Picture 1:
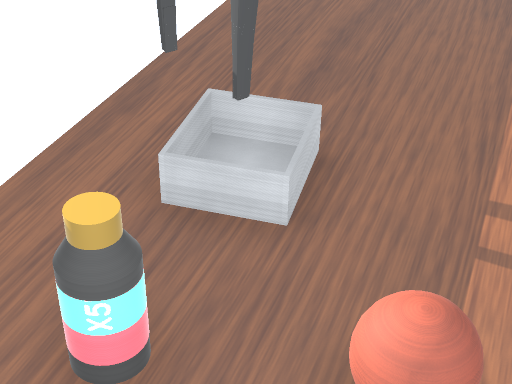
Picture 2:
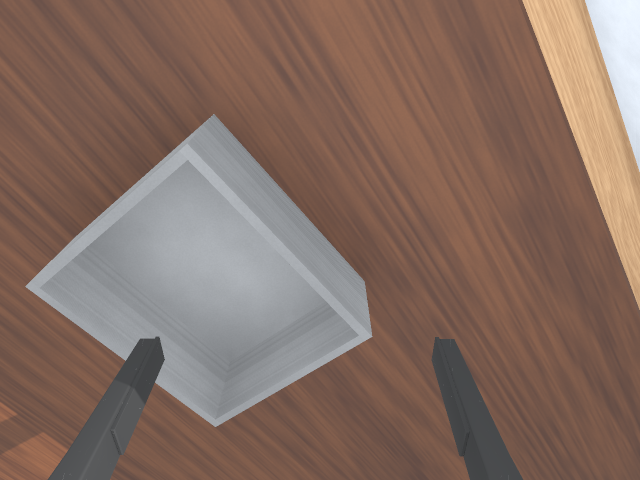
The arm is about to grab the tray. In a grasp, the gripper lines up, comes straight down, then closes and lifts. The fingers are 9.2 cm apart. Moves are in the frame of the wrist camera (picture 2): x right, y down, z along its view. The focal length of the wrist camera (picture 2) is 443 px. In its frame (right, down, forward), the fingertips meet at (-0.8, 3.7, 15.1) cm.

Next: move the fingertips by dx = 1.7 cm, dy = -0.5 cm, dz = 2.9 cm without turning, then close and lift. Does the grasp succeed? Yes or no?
No

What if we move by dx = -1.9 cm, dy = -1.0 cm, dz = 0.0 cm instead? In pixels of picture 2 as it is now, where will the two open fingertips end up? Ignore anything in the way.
(105, 317) and (375, 317)

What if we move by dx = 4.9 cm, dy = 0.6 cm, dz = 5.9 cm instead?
(309, 329) and (504, 329)

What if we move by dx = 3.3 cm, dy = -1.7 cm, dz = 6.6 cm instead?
(277, 280) and (465, 280)

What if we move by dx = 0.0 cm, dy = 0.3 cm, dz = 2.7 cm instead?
(186, 339) and (415, 339)
